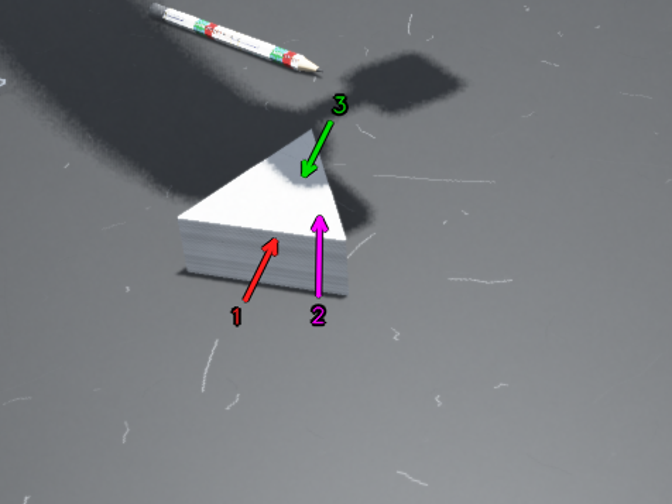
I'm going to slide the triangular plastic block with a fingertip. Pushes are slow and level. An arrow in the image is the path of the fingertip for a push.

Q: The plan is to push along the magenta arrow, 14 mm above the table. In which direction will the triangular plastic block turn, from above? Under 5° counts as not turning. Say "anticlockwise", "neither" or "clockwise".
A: anticlockwise
